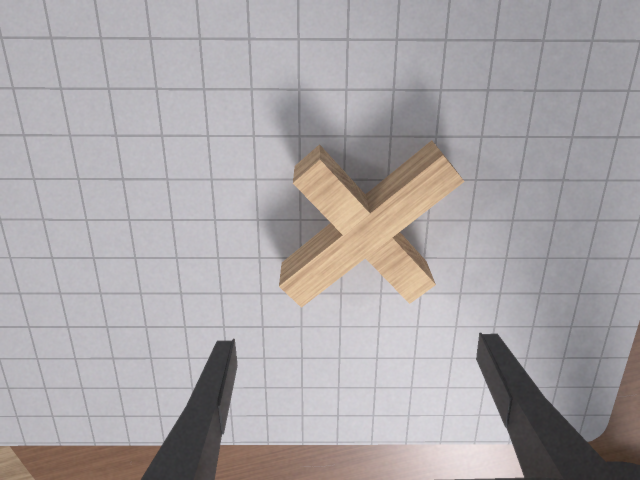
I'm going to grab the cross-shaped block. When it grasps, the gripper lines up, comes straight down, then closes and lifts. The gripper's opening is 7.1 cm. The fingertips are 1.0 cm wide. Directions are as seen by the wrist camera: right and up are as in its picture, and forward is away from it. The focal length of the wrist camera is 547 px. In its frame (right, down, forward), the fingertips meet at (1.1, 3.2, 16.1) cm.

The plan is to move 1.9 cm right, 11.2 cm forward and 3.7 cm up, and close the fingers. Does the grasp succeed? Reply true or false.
true
